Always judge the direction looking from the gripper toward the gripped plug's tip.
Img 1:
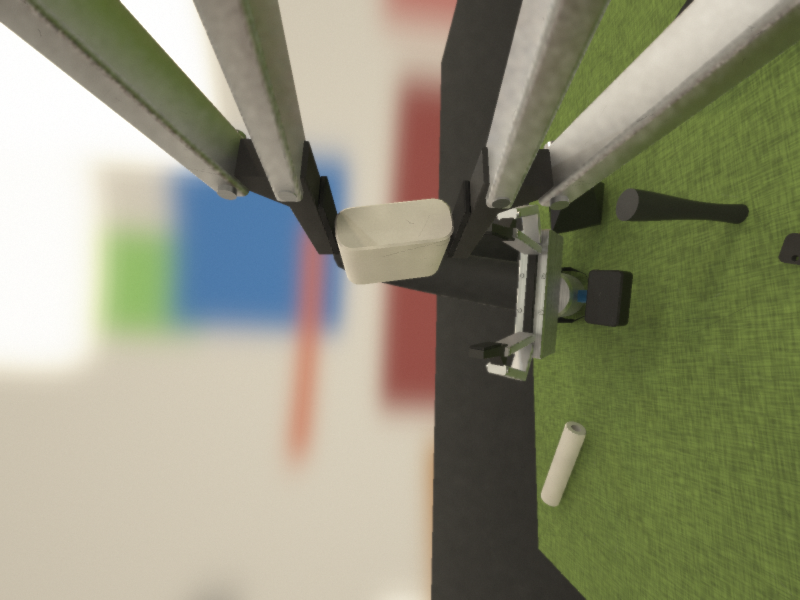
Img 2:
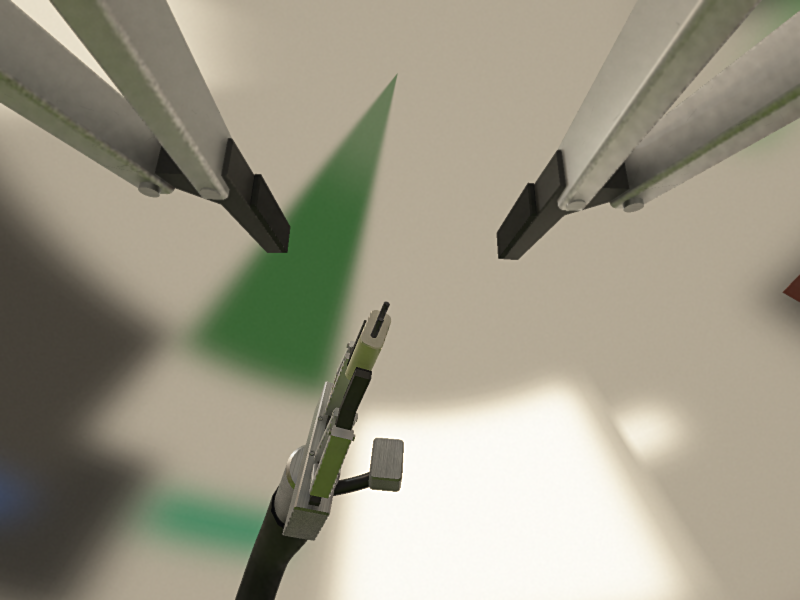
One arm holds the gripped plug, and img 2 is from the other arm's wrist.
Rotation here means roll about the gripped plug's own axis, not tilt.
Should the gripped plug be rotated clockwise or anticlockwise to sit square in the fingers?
clockwise
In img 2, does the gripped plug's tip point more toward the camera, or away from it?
toward
